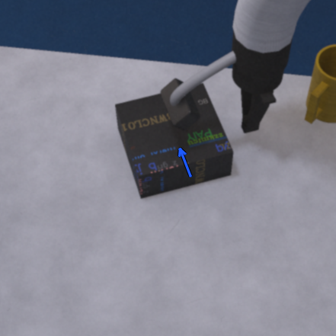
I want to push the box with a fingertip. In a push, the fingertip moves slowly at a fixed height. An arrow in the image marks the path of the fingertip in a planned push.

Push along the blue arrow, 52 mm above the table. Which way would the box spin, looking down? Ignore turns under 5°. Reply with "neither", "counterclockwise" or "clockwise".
neither
